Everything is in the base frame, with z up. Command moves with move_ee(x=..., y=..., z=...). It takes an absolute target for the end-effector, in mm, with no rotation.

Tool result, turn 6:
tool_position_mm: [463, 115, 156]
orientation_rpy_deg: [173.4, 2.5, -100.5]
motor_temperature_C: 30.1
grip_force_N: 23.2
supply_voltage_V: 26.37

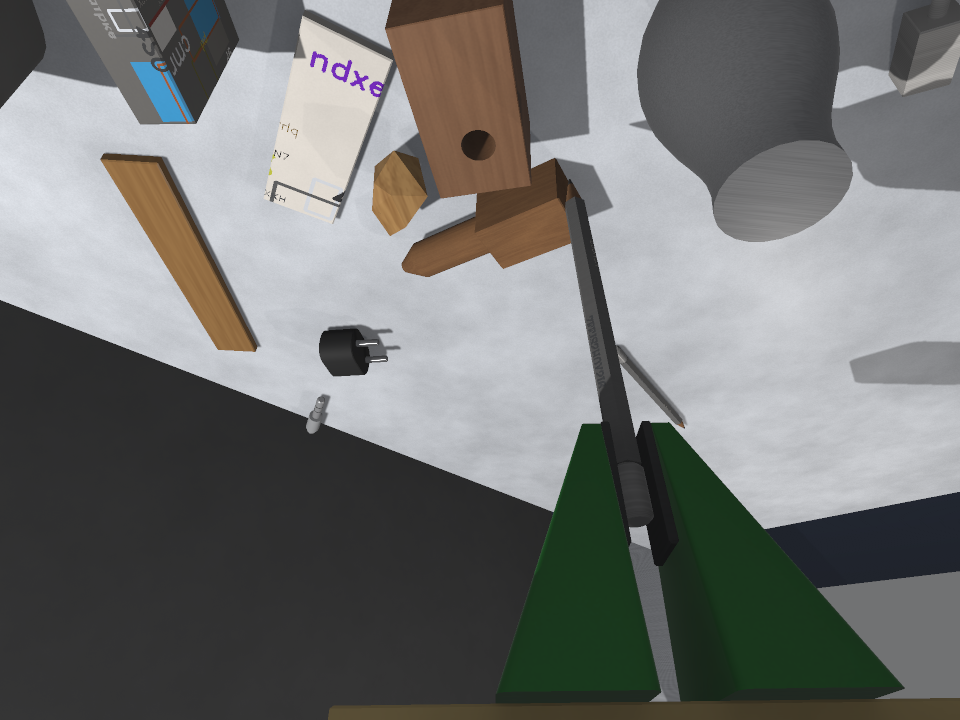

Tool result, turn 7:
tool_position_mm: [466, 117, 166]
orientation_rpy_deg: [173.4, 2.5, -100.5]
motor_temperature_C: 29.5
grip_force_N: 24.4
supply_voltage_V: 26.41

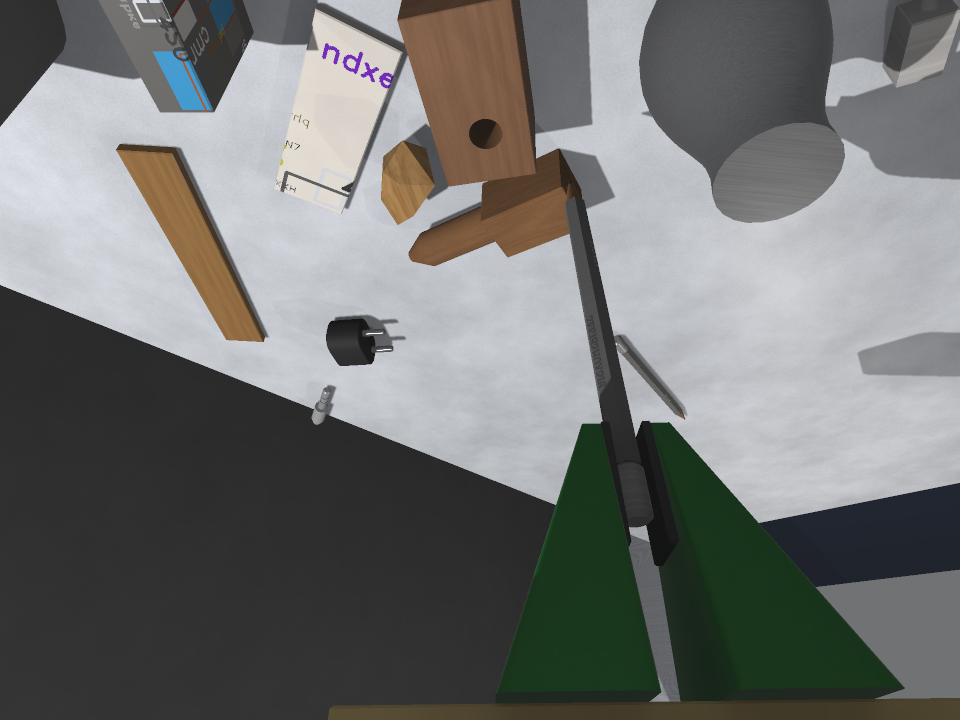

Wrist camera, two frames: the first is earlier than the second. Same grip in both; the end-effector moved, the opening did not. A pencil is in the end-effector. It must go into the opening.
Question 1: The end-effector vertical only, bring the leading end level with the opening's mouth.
move_ee(x=466, y=117, z=154)
